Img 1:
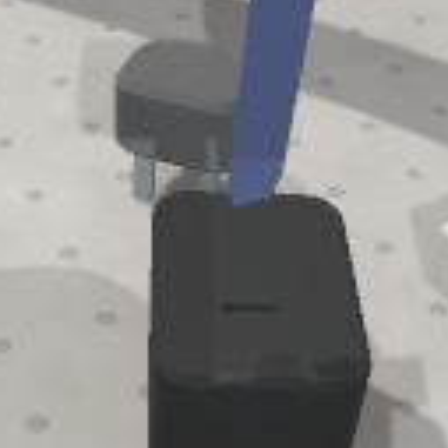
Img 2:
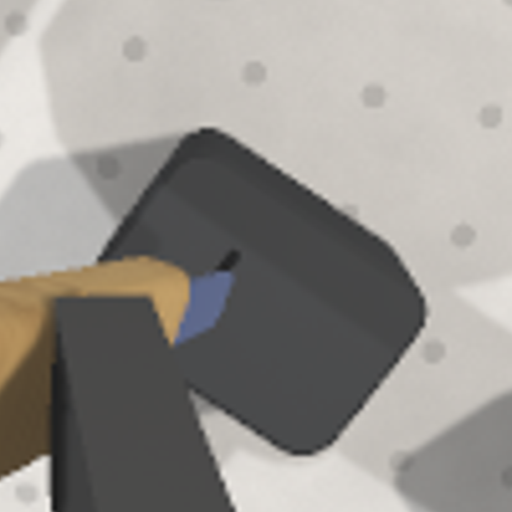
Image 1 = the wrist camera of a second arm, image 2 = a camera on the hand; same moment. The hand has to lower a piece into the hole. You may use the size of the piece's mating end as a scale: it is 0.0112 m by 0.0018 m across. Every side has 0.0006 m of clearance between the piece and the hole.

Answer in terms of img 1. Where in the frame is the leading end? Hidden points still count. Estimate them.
(251, 200)

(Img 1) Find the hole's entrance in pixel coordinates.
(249, 308)

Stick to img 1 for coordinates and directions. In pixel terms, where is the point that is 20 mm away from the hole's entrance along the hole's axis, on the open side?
(258, 237)

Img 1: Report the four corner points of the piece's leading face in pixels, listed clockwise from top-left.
(231, 203), (269, 194), (271, 198), (232, 206)

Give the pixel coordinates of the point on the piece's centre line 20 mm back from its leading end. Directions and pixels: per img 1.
(262, 131)

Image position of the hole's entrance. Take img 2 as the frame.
(220, 273)

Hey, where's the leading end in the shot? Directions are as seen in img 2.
(225, 295)

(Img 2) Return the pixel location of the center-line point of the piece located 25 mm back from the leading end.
(196, 306)

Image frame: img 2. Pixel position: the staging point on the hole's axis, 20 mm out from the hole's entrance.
(218, 293)

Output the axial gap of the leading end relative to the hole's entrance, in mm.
29.4

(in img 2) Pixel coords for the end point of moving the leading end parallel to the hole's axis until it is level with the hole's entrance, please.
(227, 265)

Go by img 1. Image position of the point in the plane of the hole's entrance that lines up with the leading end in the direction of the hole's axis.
(239, 307)

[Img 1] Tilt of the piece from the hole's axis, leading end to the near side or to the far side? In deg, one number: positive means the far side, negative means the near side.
14

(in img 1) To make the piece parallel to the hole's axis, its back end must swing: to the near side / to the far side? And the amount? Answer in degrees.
14° to the far side

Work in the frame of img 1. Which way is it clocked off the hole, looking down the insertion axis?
Counterclockwise

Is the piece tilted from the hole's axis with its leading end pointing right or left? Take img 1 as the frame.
left

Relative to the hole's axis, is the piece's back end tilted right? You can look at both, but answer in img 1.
yes
